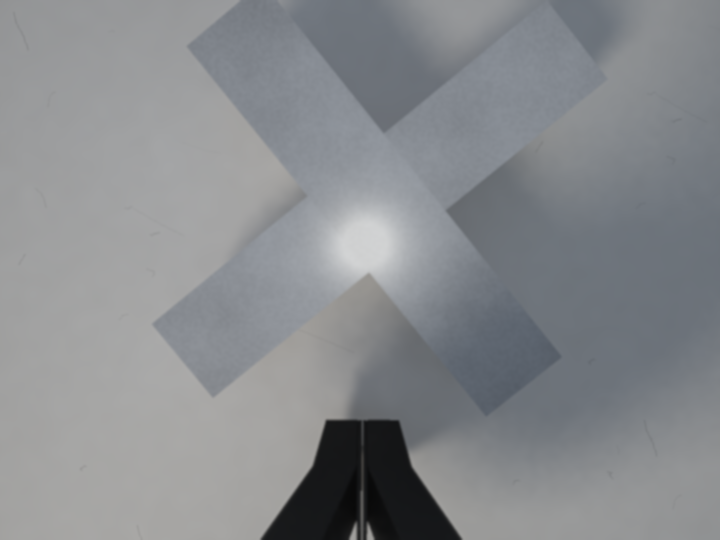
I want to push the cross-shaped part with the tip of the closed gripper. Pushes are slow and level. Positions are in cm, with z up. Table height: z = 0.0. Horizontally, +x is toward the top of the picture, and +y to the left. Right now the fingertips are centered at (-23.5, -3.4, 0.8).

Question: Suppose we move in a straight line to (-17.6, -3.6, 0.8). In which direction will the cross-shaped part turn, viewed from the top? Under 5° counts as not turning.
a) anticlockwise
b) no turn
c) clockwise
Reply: b

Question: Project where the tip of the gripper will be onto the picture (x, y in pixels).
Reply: (370, 228)

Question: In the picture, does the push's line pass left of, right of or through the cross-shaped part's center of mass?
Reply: Through it

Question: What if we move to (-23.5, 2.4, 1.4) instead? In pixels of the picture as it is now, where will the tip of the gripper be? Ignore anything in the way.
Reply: (137, 454)
